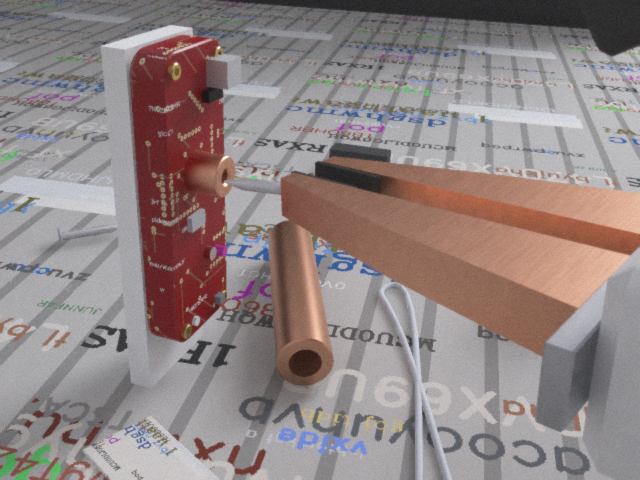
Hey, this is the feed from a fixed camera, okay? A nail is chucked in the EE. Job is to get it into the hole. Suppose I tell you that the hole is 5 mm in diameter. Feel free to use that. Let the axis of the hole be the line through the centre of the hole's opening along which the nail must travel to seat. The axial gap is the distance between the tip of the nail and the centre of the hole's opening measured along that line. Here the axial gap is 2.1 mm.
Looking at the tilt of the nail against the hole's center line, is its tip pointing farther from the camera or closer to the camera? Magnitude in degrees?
20 degrees closer
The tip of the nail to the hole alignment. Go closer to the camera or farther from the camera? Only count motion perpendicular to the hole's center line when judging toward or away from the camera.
farther
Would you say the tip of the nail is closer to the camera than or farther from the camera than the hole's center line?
closer
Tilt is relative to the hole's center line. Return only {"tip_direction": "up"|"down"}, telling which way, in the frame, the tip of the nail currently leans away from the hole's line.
{"tip_direction": "down"}
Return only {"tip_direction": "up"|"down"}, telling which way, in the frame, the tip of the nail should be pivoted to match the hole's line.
{"tip_direction": "up"}
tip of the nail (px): (224,181)
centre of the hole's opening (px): (226,176)
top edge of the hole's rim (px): (227,169)
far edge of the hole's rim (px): (229,177)
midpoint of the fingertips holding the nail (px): (304,184)
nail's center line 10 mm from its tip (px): (254,185)
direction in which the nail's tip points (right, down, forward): [-0.99, -0.12, -0.03]
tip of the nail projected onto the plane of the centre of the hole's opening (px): (218,180)
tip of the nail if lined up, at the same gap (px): (231,178)
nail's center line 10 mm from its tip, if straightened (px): (251,187)
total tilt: 21 degrees
